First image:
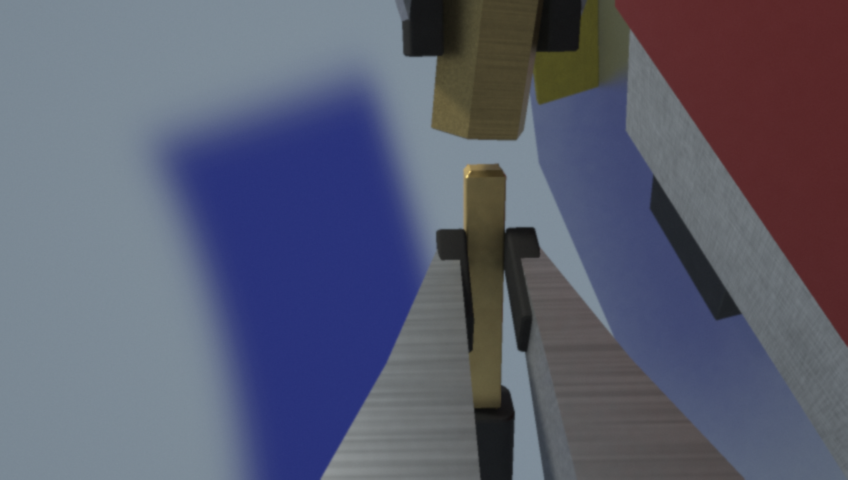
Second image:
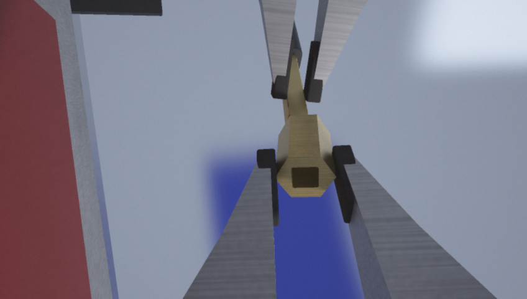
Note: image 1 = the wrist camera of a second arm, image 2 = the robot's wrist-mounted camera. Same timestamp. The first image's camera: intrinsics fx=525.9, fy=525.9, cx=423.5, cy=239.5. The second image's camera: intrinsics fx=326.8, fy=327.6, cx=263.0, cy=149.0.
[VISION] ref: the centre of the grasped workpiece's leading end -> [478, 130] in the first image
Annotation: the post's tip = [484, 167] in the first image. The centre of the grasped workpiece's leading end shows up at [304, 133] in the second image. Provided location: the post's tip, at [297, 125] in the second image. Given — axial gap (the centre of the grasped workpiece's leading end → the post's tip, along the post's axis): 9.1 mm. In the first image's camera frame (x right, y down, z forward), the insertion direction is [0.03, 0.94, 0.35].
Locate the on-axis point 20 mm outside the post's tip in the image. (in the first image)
[485, 79]
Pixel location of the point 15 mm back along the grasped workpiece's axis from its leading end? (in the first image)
[486, 61]
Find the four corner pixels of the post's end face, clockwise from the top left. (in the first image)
[466, 164], [498, 163], [502, 170], [468, 171]
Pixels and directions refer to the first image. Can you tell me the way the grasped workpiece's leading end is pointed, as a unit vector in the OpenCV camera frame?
[-0.08, 0.91, 0.41]
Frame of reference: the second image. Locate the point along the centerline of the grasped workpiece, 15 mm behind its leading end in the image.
[304, 154]
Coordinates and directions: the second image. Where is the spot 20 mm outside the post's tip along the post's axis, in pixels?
[301, 153]
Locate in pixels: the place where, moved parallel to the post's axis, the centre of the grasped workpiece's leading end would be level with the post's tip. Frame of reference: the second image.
[301, 121]
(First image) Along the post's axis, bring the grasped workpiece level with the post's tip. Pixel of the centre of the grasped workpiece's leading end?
[478, 169]
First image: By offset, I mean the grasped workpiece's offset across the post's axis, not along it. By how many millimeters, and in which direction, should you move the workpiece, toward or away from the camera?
2 mm away from the camera
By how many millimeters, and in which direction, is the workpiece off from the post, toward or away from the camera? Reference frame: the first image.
2 mm toward the camera
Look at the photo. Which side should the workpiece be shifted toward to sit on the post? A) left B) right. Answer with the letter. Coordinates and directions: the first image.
B
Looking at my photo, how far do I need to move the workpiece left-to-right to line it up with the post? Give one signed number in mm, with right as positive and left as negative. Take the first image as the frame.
+1 mm
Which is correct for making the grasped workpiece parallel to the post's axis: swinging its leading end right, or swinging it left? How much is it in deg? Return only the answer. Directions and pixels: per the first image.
7° right
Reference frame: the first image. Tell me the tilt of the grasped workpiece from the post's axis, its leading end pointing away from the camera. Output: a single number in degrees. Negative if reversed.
+3
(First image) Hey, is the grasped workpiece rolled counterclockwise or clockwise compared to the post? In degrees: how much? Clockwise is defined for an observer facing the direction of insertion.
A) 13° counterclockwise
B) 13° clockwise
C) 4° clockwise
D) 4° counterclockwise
A
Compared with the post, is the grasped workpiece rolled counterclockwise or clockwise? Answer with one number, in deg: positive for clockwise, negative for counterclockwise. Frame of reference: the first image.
-13
